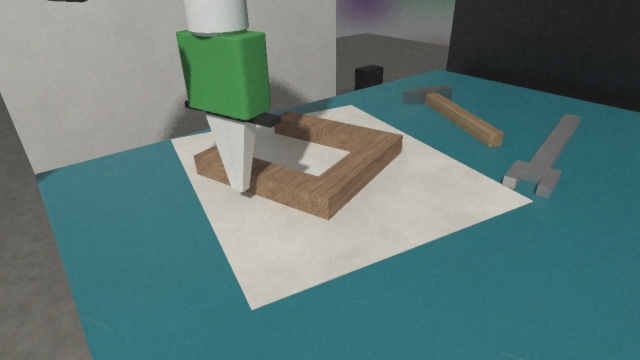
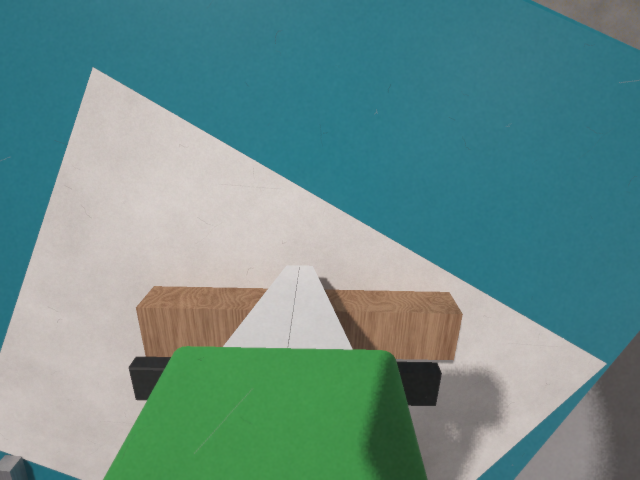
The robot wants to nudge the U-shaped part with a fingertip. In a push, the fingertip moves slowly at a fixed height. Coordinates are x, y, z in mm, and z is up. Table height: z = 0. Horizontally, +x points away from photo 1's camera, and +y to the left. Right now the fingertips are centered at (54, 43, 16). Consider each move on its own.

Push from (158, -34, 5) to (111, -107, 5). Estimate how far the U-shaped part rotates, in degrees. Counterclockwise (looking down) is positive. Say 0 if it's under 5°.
-11

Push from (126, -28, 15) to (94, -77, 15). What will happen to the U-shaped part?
It slides along with almost no turn.

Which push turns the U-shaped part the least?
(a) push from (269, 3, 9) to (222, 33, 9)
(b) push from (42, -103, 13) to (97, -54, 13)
(b)

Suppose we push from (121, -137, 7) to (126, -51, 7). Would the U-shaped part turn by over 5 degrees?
No

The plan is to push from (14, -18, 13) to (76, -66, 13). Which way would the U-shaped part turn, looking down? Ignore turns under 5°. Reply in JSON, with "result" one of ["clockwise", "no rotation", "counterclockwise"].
{"result": "counterclockwise"}

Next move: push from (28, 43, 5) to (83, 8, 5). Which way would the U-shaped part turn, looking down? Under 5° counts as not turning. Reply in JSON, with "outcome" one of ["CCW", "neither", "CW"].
{"outcome": "neither"}

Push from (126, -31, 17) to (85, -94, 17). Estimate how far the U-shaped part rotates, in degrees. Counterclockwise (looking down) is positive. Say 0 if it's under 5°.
0
